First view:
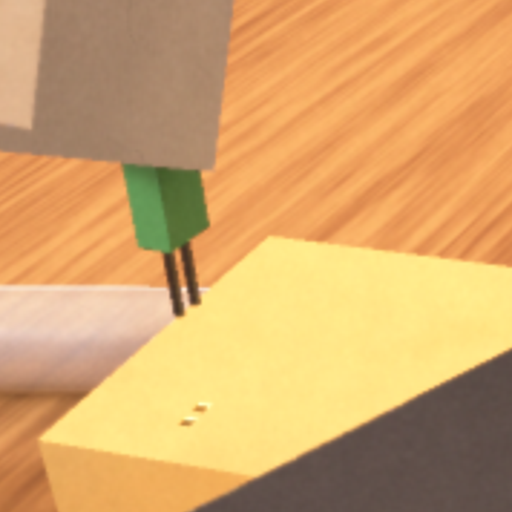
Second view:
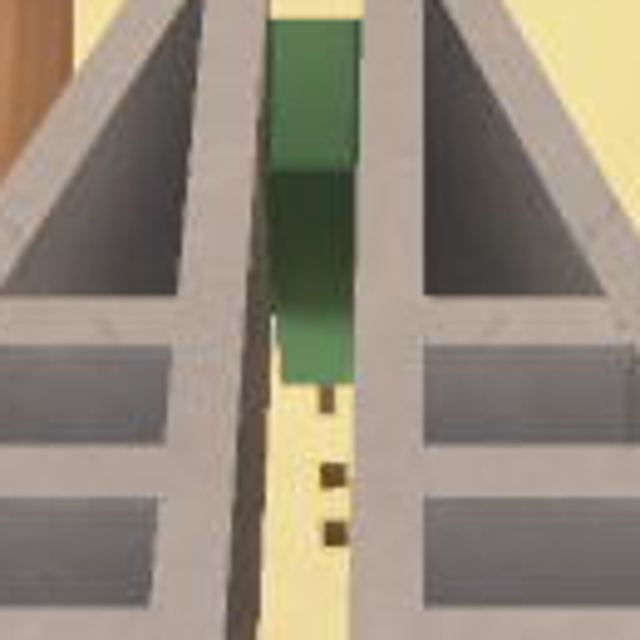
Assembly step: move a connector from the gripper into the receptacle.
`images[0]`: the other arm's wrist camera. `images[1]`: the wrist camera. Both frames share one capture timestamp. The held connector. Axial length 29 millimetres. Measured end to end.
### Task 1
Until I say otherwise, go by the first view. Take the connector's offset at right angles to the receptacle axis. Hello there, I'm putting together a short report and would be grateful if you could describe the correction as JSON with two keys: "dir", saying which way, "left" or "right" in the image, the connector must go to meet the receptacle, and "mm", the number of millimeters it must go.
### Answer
{"dir": "left", "mm": 2}

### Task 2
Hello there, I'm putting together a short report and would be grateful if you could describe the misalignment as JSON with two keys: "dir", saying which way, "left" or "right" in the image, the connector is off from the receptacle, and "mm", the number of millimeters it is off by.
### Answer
{"dir": "right", "mm": 2}

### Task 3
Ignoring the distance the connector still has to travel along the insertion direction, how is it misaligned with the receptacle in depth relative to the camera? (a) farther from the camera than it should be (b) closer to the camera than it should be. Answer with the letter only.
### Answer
a

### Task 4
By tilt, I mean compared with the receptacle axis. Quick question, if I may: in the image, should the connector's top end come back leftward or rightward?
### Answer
It should come back 2° leftward.

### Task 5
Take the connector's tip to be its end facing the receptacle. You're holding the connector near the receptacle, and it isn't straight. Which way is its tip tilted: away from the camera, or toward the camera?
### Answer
toward

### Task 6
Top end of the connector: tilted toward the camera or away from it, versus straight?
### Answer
Away

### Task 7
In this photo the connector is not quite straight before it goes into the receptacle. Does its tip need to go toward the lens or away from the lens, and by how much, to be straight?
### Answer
Away from the lens, 2°
